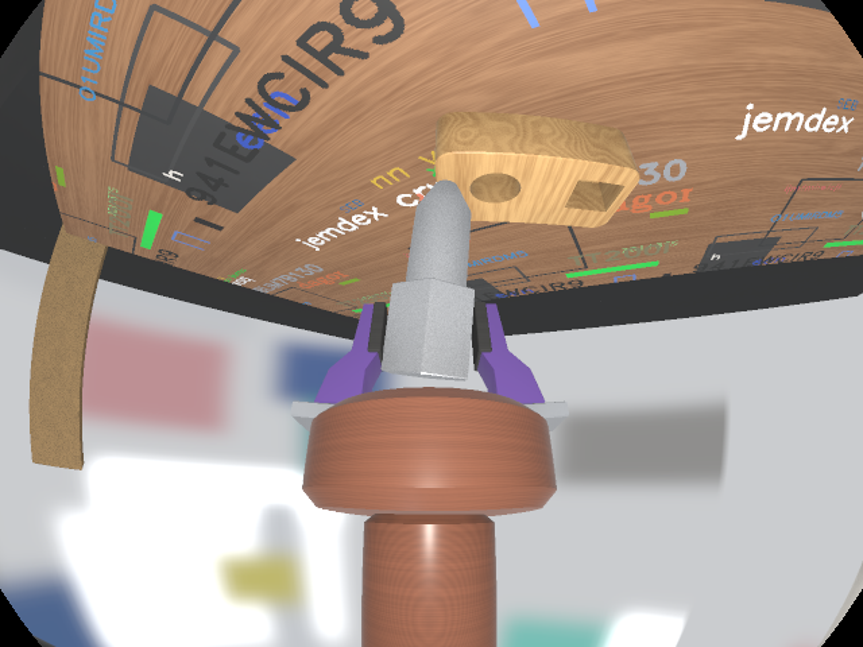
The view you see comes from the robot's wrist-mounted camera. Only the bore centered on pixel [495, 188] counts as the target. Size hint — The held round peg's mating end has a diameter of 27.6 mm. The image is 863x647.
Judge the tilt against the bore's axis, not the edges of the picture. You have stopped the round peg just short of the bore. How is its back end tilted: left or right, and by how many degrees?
Left, 4°

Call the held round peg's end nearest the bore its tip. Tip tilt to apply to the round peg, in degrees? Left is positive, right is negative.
+4°

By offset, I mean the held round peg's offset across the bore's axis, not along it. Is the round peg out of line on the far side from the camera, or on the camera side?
On the camera side, 6 mm.

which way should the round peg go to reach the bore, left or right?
right

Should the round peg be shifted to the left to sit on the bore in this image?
No

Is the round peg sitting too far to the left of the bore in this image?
Yes
